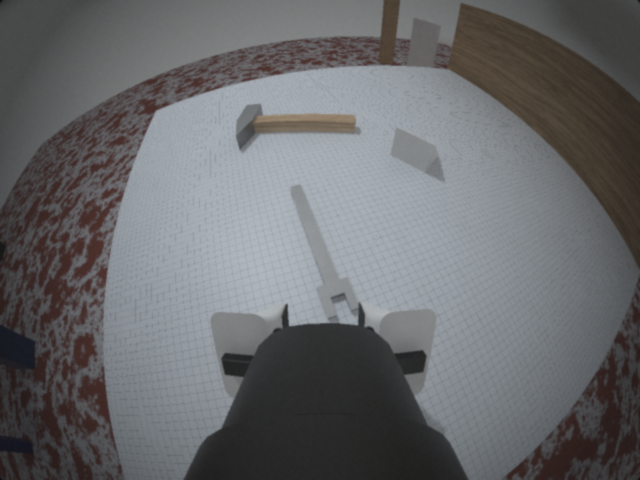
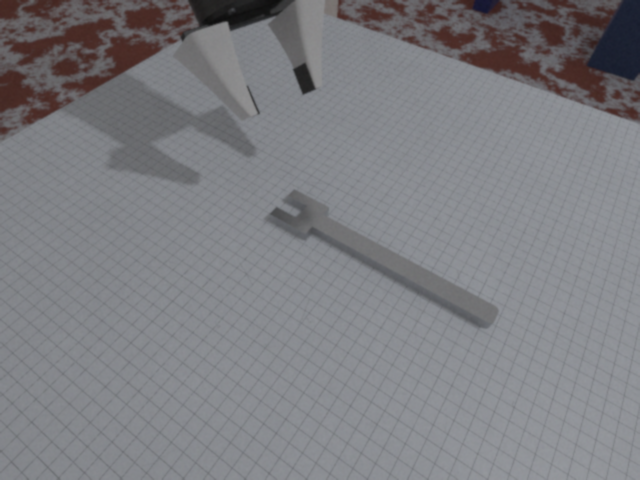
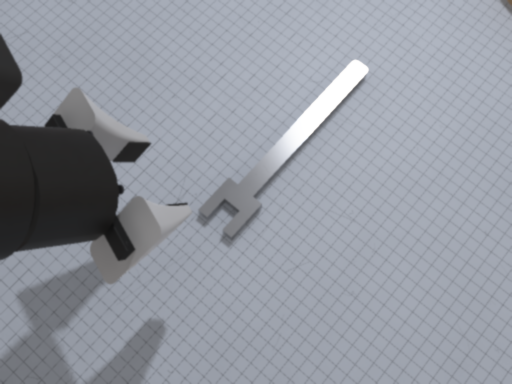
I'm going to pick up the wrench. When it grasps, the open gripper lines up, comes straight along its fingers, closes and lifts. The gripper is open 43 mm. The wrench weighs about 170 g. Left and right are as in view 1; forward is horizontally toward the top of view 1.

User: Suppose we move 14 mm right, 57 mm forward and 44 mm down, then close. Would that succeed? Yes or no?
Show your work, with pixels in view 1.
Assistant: Open fingertips: [314, 266] and [363, 265]
Their height above the table: 29 mm
Way in: clear.
Between the pads: nothing. They close 20 mm short of it.
Answer: No

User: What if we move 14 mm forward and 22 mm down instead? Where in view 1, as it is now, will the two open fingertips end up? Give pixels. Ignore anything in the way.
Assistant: [293, 305] and [353, 305]

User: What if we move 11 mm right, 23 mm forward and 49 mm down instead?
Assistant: [311, 306] and [362, 305]

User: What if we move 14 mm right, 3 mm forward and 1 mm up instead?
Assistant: [311, 311] and [380, 309]

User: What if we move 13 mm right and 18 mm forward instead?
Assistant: [310, 290] and [376, 288]

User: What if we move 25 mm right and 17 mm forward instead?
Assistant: [328, 291] and [393, 289]

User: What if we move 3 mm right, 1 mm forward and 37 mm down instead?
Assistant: [299, 328] and [356, 327]

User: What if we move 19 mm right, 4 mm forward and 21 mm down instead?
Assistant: [319, 318] and [379, 316]

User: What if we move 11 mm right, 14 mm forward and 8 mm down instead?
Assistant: [308, 299] and [372, 298]
